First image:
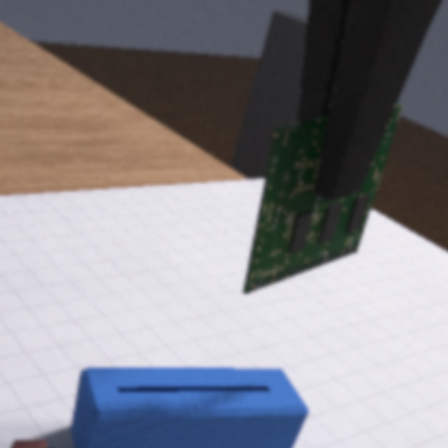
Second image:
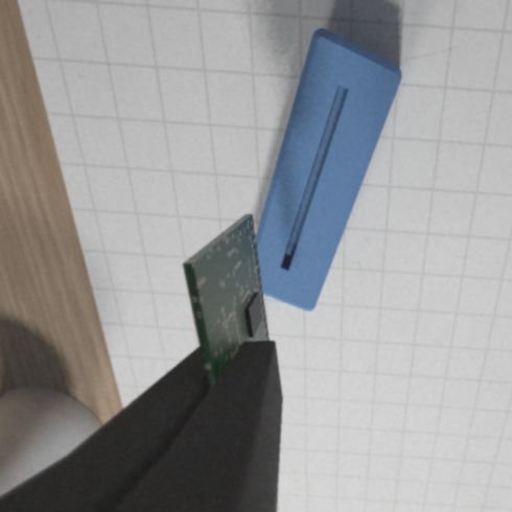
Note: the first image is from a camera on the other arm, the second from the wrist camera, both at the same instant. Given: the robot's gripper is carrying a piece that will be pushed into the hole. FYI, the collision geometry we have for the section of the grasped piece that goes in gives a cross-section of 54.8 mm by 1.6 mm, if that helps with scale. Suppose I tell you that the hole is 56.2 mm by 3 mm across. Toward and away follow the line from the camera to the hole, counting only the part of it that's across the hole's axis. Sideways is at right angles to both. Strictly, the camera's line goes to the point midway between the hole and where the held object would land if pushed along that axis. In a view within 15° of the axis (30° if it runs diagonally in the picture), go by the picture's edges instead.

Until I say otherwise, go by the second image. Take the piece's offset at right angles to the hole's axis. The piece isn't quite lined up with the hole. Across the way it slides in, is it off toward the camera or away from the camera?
away

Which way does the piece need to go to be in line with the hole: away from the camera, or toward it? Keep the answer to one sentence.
It needs to go toward the camera.

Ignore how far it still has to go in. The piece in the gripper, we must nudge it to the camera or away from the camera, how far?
To the camera, 25 mm.

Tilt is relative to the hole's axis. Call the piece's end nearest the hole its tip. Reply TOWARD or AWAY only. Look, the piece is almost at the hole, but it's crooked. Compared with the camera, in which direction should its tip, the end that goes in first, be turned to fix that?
TOWARD

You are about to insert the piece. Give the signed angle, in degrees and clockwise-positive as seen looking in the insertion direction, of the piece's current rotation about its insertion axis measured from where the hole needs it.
-24°
